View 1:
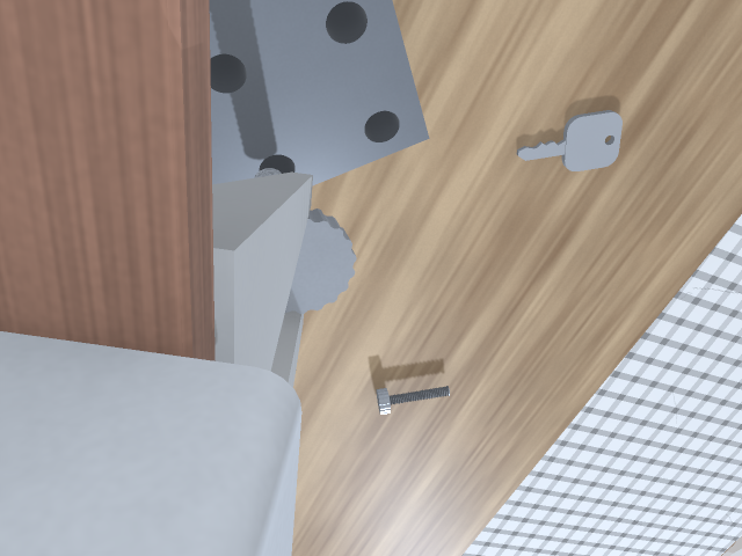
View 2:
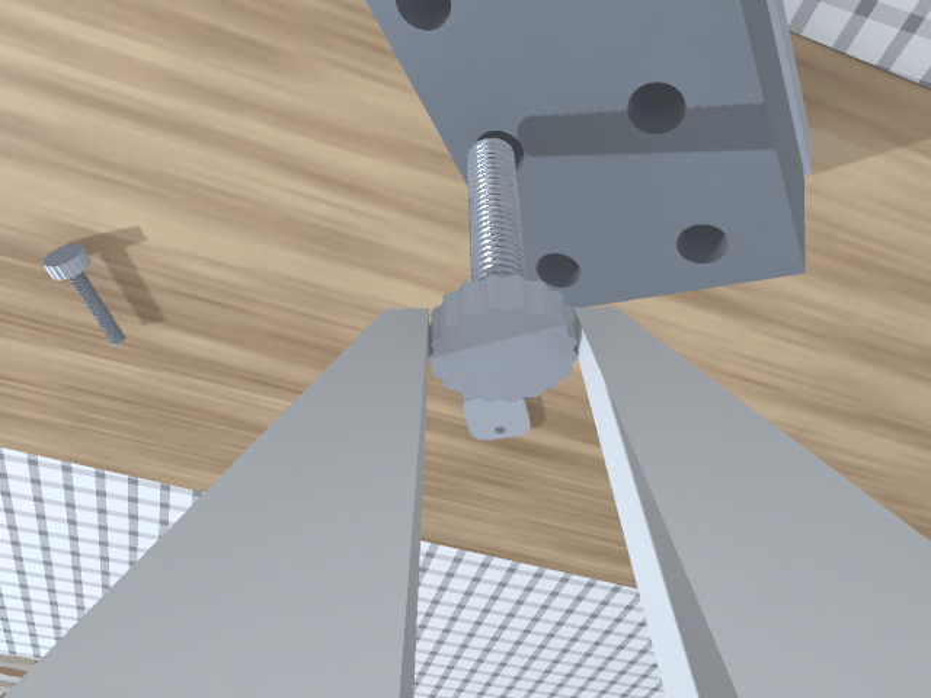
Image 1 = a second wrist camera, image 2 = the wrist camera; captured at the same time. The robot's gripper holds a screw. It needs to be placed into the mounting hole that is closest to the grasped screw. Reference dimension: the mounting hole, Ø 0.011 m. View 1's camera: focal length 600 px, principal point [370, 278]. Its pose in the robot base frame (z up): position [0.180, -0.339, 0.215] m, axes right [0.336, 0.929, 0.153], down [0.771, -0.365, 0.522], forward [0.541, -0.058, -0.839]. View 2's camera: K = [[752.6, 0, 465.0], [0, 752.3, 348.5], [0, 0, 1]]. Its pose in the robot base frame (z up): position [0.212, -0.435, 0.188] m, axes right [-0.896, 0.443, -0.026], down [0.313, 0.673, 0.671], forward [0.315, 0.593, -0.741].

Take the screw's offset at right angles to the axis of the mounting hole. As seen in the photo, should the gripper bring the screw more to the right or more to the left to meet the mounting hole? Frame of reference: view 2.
It should bring it more to the right.
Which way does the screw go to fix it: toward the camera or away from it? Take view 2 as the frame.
Away from the camera, 3.0 mm.
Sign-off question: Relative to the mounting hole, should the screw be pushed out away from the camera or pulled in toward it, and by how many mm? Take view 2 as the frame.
Out away from the camera, 3.0 mm
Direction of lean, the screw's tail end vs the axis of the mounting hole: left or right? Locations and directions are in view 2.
Right
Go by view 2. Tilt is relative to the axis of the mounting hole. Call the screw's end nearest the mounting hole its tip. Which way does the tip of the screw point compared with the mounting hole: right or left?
Left
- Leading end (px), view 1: [269, 183]
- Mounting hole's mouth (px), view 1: [277, 169]
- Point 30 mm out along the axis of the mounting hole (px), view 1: [292, 235]
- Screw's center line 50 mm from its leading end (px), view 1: [301, 260]
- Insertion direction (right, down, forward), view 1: [-0.24, -0.71, 0.66]
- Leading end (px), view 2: [490, 157]
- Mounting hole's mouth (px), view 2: [499, 153]
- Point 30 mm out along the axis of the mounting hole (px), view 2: [460, 243]
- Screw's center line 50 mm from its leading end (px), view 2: [502, 340]
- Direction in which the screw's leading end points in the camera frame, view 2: [-0.02, -0.76, 0.65]
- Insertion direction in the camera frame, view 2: [0.27, -0.73, 0.63]
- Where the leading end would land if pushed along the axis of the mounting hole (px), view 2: [498, 140]
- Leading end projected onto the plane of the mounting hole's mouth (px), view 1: [266, 170]
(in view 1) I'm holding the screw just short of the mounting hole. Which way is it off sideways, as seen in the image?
Left.
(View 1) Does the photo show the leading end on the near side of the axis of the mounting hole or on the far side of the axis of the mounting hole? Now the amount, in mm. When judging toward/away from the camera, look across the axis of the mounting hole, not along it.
Near side, 0.4 mm
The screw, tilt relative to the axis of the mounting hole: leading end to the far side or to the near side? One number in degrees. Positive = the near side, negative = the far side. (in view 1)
-16.2
